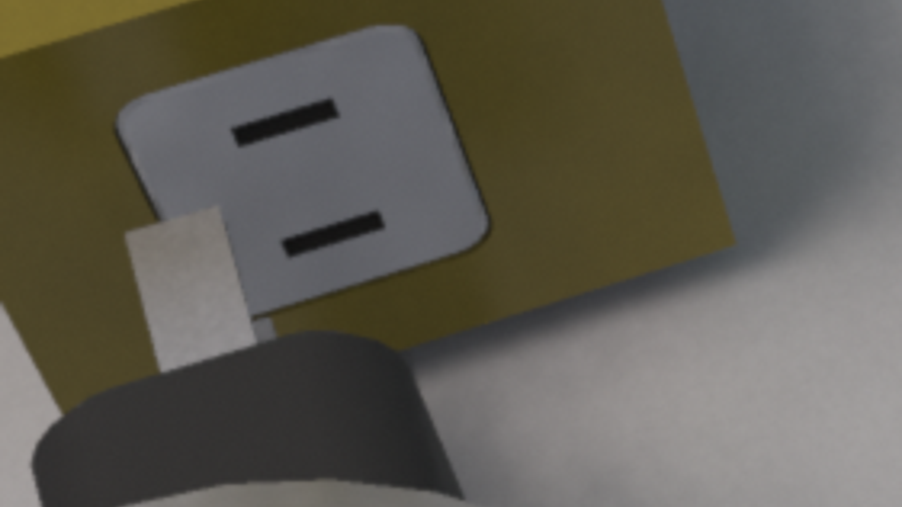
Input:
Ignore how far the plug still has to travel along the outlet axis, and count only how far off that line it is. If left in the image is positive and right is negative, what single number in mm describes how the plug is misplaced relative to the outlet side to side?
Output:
+8.7 mm
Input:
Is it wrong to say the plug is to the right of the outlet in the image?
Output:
Yes
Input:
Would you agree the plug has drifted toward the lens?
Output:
No
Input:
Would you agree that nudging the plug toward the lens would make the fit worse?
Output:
No
